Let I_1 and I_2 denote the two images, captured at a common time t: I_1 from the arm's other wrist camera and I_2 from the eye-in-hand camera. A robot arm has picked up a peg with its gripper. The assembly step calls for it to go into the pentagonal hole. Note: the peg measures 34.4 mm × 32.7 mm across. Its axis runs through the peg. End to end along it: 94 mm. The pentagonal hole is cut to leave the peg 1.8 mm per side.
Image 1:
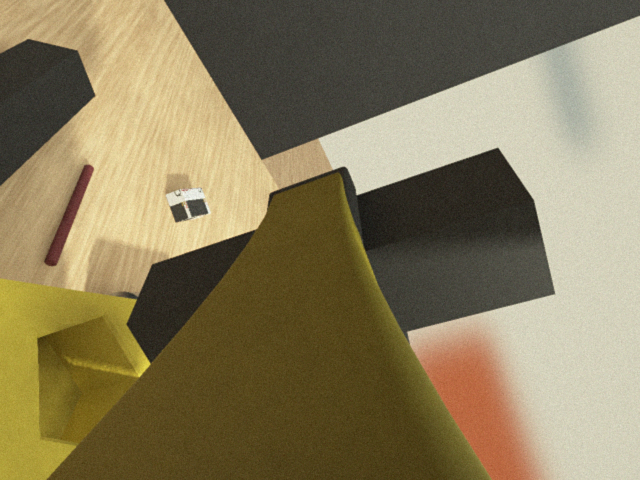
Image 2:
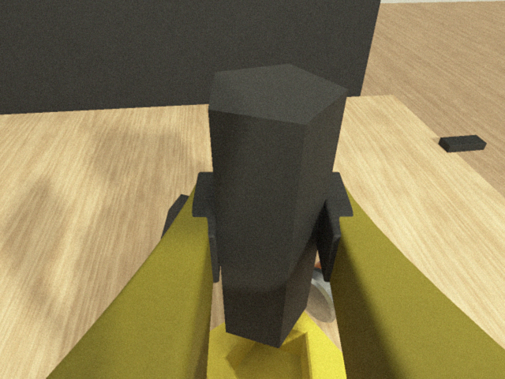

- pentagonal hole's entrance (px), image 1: (93, 380)
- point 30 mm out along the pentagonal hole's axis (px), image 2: (274, 320)
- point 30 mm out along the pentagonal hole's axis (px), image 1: (183, 354)
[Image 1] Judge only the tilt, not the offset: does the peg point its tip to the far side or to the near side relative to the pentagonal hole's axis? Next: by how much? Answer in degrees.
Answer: 0 degrees
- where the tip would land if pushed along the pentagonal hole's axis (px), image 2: (261, 340)
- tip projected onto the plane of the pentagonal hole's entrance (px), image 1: (93, 350)
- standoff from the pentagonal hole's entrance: 27 mm
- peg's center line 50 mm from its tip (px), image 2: (266, 220)
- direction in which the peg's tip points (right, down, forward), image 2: [-0.01, 0.77, 0.64]
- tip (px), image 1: (172, 326)
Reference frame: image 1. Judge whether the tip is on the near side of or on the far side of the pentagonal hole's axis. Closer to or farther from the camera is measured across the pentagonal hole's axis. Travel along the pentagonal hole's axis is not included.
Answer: far side
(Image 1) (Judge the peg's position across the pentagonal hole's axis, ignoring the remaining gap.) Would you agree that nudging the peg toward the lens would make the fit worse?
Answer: No
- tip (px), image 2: (262, 307)
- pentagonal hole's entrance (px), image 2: (271, 356)
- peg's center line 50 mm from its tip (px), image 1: (341, 276)
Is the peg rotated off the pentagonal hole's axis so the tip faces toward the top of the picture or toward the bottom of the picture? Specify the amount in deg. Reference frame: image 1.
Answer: 0 degrees
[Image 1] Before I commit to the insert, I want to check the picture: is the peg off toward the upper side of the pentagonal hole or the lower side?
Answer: It's off toward the upper side in the picture.
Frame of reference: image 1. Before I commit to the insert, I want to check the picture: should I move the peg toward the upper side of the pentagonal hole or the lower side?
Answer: Move it toward the lower side in the picture.
